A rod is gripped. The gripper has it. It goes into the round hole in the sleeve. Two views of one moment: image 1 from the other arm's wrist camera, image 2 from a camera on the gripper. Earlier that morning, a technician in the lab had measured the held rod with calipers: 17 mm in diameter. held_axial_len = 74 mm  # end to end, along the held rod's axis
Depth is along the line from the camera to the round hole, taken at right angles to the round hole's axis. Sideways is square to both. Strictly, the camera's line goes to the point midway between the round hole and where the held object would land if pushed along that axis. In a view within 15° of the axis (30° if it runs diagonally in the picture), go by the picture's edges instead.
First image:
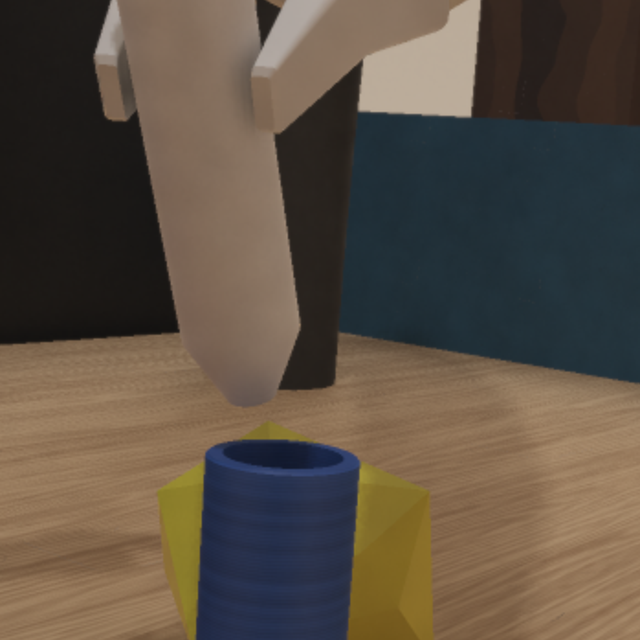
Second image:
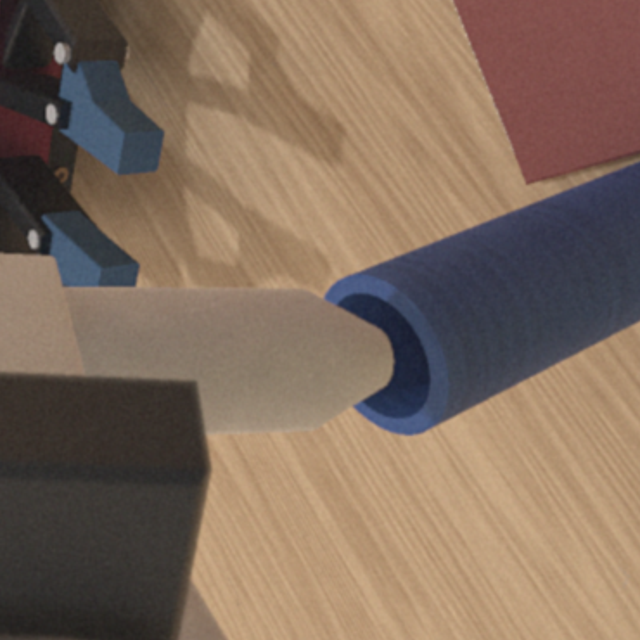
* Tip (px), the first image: (251, 395)
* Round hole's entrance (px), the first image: (283, 454)
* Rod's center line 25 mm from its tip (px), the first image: (225, 234)
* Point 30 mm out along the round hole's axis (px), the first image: (296, 244)
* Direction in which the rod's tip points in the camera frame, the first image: [0.08, 0.87, 0.49]
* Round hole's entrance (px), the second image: (377, 355)
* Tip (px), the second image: (376, 357)
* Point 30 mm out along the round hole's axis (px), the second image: (200, 435)
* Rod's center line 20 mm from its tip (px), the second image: (226, 359)
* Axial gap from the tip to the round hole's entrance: 7 mm
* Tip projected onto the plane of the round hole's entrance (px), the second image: (416, 339)
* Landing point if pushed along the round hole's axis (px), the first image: (248, 443)
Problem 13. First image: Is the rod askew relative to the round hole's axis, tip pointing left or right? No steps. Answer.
Right
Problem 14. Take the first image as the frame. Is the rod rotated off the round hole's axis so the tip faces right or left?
Right
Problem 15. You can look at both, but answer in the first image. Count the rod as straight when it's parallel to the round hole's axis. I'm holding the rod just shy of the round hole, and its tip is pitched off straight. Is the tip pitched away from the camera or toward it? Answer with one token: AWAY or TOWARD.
AWAY
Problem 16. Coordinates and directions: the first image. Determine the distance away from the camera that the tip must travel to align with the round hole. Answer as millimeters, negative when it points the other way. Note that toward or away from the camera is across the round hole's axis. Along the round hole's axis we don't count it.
-6
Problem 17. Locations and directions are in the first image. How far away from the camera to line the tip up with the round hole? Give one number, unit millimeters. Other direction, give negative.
-6
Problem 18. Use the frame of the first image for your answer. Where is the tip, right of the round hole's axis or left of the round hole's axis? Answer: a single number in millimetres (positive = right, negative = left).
-5
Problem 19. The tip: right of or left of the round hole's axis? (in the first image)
Left
